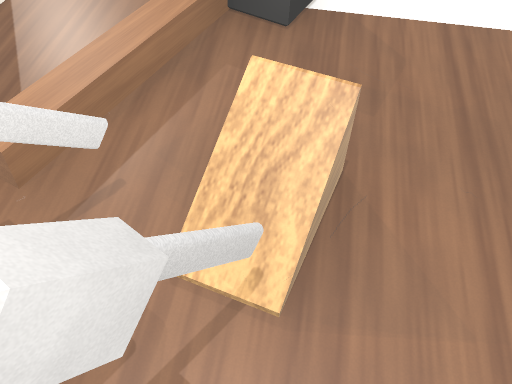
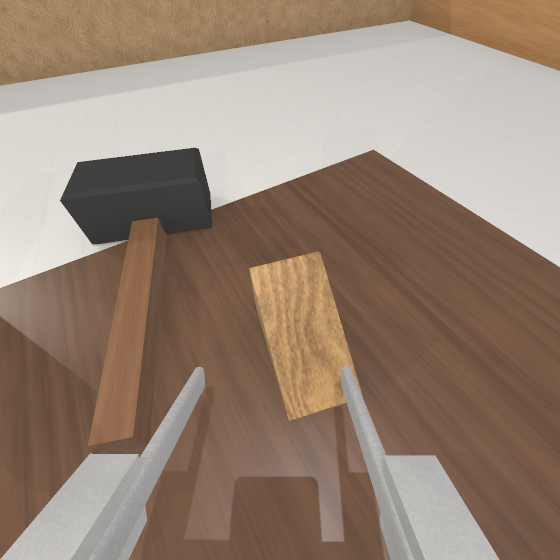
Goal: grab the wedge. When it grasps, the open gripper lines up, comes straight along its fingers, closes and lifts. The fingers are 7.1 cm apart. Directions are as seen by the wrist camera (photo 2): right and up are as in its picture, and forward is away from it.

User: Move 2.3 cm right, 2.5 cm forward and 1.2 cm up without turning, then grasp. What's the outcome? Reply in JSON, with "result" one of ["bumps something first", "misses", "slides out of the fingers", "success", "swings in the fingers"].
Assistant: {"result": "slides out of the fingers"}

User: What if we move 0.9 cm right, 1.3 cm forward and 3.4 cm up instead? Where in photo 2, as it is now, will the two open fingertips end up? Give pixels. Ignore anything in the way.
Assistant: [226, 308] and [351, 307]

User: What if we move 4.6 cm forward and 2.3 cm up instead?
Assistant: [222, 320] and [327, 319]
